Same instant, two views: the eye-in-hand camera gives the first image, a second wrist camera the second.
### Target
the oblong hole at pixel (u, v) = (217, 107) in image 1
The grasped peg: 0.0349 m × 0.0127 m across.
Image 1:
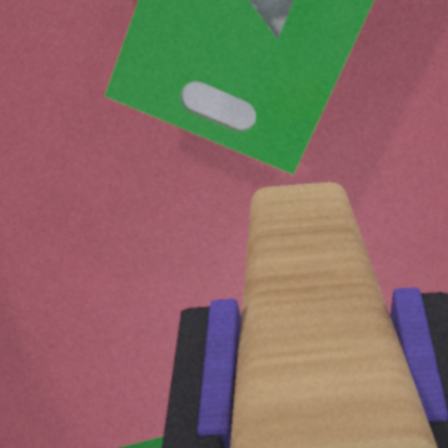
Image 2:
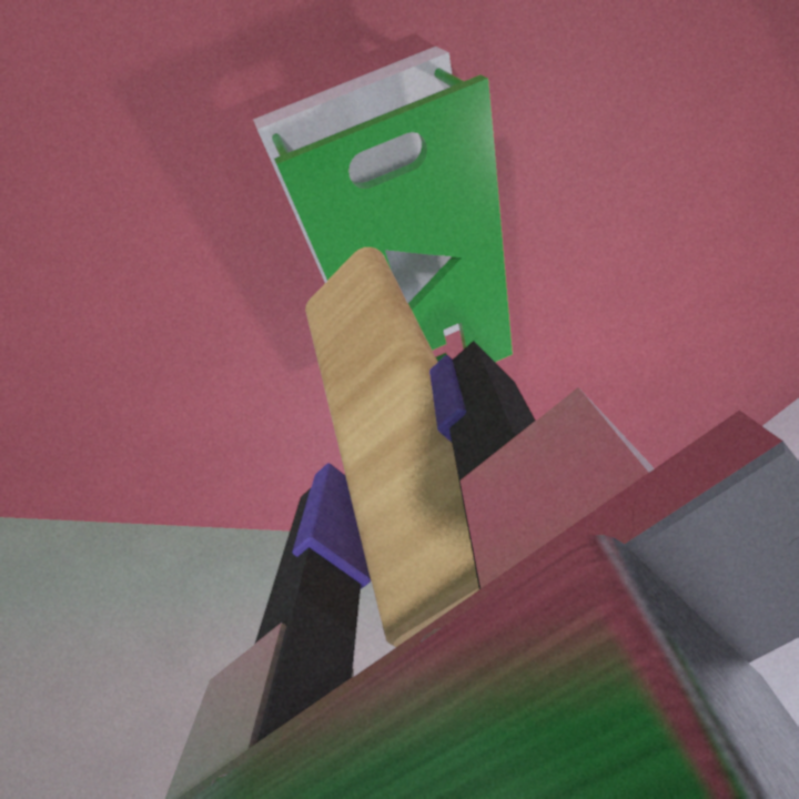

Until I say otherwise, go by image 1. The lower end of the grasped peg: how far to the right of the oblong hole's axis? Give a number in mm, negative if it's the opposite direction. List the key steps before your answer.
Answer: Tip at (298,199), oblong hole at (217,107)
Gap along the axis ≈ 79.2 mm
Pushed straight in, it lands at (298,142)
Its miss has a component of 79.4 px right
Scale that way ≈ 2.0 px/mm
Offset = 79.4 / 2.0 = 39.7 mm
So: 39.7
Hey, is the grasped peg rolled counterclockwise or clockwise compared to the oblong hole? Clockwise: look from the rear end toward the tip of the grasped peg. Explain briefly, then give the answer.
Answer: Across its tip, its midline runs from (254,203) to (342,196)
Matched to the oblong hole, that would run from (258,184) to (338,215)
So it's rolled about 27° counterclockwise
So: Counterclockwise
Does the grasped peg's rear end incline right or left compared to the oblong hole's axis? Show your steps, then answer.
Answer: Tip at (298,199)
50 mm back along its center line: (308,271)
If it were straight, that would be at (299,266)
The difference has a component of 8.7 px right
At about 3.65 px/mm, that's 8.7 / 3.65 = 2.4 mm
Its rear end leans asin(2.4 / 50) = 3° that way, so its tip points left
So: Right
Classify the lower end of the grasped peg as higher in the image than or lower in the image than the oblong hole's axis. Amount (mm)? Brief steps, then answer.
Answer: Tip at (298,199), oblong hole at (217,107)
Gap along the axis ≈ 79.2 mm
Pushed straight in, it lands at (298,142)
Its miss has a component of 34.9 px toward the bottom of the picture
Scale that way ≈ 1.94 px/mm
Offset = 34.9 / 1.94 = 18.0 mm
So: Lower, 18.0 mm
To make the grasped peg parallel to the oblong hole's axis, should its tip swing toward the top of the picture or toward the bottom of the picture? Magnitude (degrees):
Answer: Down, 2°
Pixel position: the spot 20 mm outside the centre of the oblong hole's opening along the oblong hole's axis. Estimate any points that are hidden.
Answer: (211,116)
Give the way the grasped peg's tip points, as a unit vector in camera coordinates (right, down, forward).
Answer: [-0.07, -0.29, 0.95]
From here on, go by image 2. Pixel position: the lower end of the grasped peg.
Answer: (344,285)
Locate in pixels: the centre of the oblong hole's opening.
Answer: (388,161)
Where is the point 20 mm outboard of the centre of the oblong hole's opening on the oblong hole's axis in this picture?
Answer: (402,177)
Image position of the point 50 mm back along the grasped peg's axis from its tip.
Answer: (378,380)
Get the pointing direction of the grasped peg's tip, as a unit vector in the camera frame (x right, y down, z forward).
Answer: [-0.27, -0.68, 0.68]
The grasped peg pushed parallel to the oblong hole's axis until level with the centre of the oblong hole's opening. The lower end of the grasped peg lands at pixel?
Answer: (301,196)
